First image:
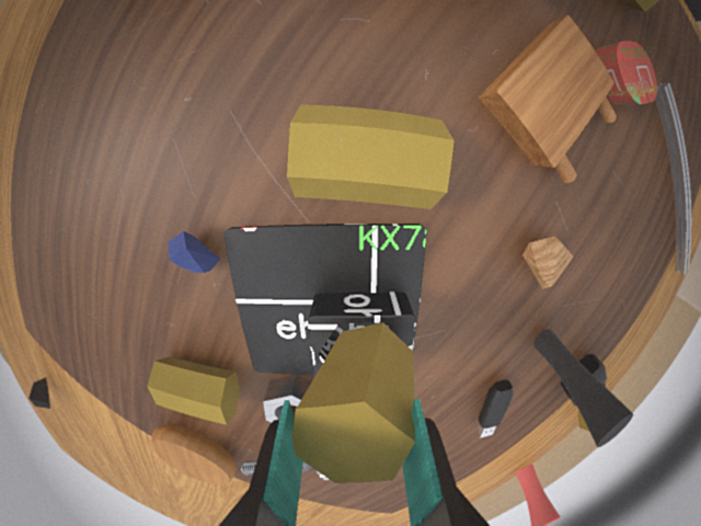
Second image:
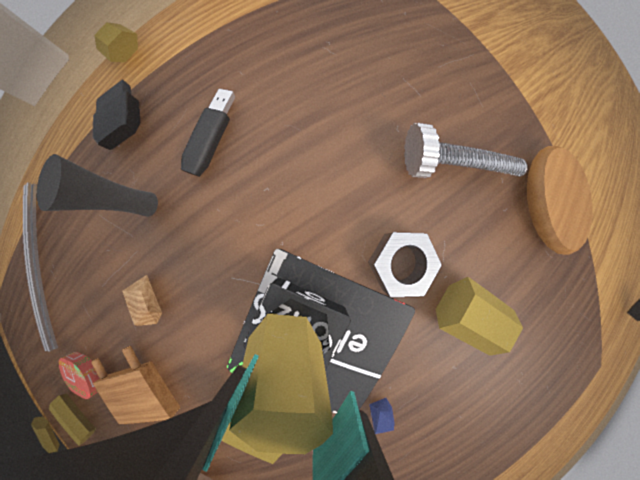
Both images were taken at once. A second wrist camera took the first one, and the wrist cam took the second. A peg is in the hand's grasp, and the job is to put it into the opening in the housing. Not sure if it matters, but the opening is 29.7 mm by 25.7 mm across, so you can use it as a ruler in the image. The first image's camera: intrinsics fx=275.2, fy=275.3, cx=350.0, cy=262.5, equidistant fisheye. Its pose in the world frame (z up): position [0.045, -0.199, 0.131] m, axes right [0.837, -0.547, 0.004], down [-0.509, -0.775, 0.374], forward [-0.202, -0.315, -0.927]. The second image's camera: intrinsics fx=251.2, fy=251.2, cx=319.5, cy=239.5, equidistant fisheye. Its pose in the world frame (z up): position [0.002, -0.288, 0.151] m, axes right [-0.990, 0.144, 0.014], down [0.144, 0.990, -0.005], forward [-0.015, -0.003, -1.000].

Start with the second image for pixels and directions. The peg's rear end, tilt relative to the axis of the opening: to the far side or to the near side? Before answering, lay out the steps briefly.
If it were straight, the peg would be seen about 24° from end-on
It's seen about 40° from end-on
Its rear end leans 40 - 24 = 16° to the far side, so its leading end points to the near side
Final answer: far side

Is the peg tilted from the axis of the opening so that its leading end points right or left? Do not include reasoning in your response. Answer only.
left

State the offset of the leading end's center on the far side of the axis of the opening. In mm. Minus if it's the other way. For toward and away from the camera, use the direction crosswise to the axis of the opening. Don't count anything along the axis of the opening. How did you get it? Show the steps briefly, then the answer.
The second image: leading end at (285, 341), opening at (295, 335)
The first image: leading end at (371, 359), opening at (361, 353)
Let g be the gap along the axis, d the offset away from the second image's camera, and s the offset to the right in the second image
s ≈ -3.2 mm
In the second image it looks 3.0 mm out along the axis: 0.37 g + 0.93 d + 0.04 s = 3.0
In the first image it looks 2.1 mm out along the axis: 0.66 g - 0.75 d + 0.08 s = 2.1
Solving: g = 5.1 mm, d = 1.3 mm
Final answer: 1.3

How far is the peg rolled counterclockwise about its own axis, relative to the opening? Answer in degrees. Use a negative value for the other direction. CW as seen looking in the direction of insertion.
18

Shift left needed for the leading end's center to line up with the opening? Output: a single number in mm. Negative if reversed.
-3.2

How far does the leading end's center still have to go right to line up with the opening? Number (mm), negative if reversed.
3.2
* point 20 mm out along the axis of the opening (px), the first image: (364, 398)
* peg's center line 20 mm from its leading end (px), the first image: (362, 395)
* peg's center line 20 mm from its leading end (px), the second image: (283, 381)
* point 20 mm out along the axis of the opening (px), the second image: (290, 358)
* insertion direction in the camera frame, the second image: [-0.01, 0.00, 1.00]
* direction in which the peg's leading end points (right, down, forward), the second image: [-0.09, -0.28, 0.95]
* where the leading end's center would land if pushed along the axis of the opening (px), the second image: (286, 336)
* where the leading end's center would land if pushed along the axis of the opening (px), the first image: (370, 349)

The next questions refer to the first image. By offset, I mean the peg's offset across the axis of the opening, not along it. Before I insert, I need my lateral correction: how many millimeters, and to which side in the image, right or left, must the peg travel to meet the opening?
3.1 mm, left

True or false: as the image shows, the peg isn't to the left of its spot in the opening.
True
